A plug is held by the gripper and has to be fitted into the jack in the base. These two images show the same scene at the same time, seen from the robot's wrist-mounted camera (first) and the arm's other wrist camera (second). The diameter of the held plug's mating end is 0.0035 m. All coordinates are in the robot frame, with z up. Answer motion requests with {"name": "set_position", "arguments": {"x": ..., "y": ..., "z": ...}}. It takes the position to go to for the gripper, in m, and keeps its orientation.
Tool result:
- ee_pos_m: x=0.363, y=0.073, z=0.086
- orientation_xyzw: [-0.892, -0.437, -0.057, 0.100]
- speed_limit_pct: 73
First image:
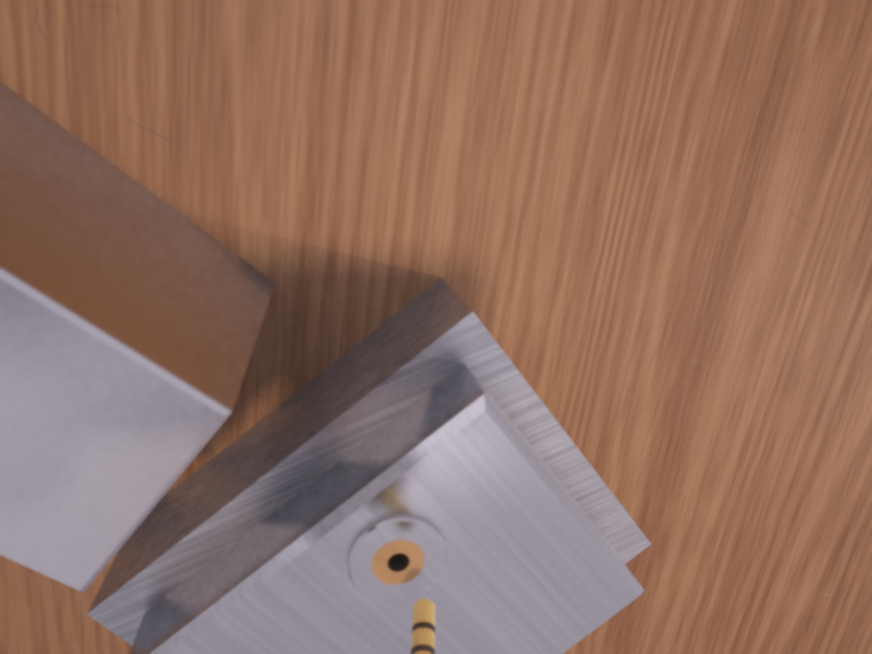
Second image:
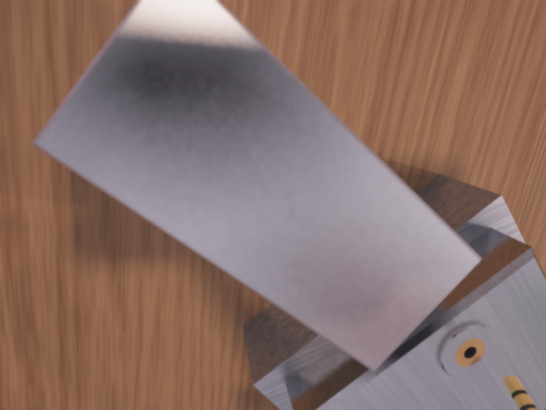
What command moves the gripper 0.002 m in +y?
{"name": "set_position", "arguments": {"x": 0.363, "y": 0.075, "z": 0.086}}

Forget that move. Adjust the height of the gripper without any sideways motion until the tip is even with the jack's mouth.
{"name": "set_position", "arguments": {"x": 0.363, "y": 0.073, "z": 0.076}}
